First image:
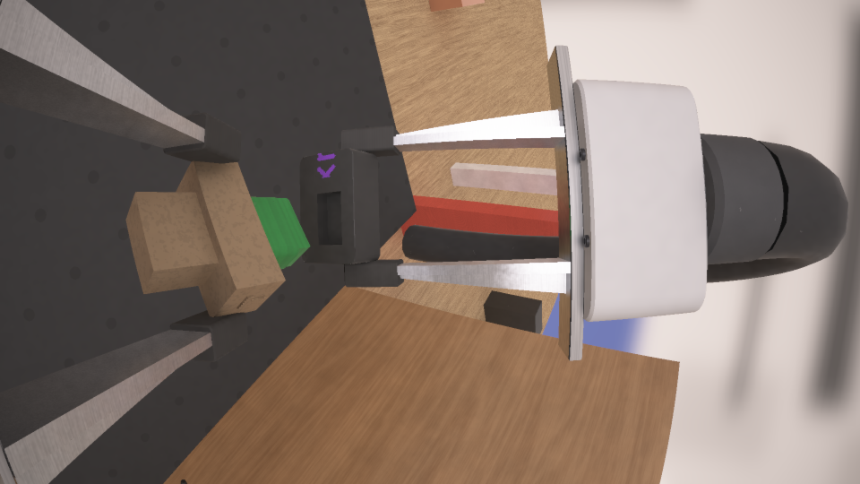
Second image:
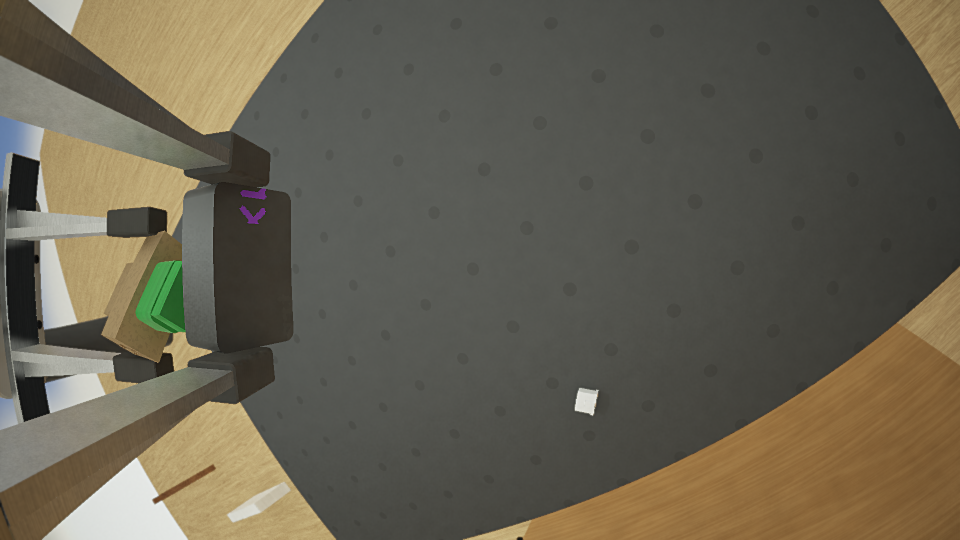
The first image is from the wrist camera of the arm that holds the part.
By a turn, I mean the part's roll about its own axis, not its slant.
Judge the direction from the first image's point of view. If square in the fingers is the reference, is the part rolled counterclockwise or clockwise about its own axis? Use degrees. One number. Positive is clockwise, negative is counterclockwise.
-32
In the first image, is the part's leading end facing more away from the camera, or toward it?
away
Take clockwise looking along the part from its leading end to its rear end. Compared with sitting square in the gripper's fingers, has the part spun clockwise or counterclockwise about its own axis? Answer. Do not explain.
clockwise
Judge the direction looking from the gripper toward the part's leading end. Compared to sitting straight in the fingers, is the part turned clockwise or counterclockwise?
counterclockwise
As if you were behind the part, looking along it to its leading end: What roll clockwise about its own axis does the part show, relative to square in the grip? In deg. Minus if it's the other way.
-32
